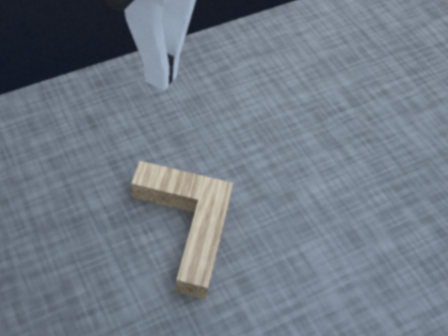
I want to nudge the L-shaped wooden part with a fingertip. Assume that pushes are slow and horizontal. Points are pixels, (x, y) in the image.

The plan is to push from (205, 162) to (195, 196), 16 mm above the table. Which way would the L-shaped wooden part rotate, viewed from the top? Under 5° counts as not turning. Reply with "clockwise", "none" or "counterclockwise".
none
